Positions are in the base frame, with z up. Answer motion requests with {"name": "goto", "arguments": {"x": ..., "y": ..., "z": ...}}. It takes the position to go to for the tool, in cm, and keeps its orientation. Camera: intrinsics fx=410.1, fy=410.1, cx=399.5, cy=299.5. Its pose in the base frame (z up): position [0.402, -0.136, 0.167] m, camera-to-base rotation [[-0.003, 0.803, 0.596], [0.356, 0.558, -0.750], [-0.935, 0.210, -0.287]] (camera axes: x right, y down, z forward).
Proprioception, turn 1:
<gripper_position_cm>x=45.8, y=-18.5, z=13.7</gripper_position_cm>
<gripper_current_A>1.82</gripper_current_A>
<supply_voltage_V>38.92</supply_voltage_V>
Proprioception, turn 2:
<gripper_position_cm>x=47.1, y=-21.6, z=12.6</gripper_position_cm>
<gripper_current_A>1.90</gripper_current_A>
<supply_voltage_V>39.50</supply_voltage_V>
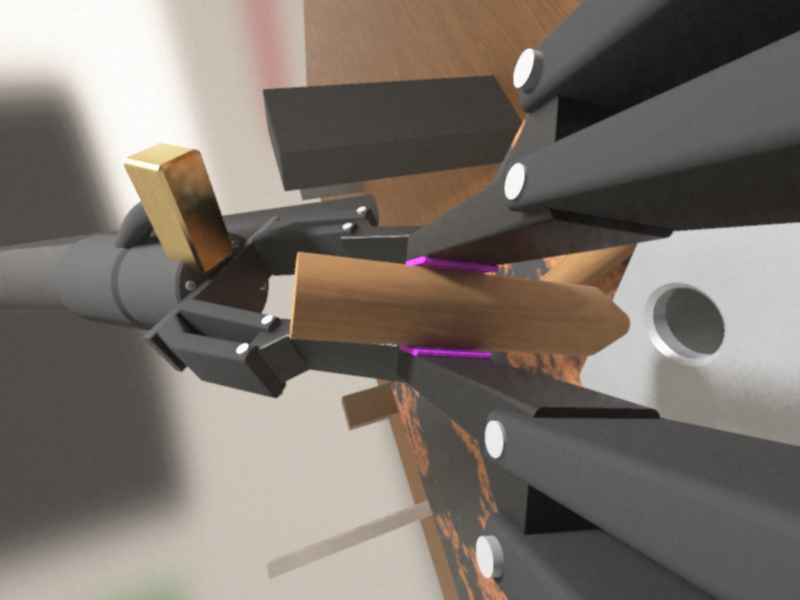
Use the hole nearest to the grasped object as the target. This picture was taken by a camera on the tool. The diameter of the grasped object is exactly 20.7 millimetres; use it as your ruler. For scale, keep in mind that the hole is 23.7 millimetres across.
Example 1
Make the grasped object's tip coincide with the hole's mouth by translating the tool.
{"name": "goto", "arguments": {"x": 47.5, "y": -21.3, "z": 10.2}}

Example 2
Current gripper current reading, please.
1.90 A

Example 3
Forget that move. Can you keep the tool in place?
{"name": "goto", "arguments": {"x": 47.1, "y": -21.6, "z": 12.6}}
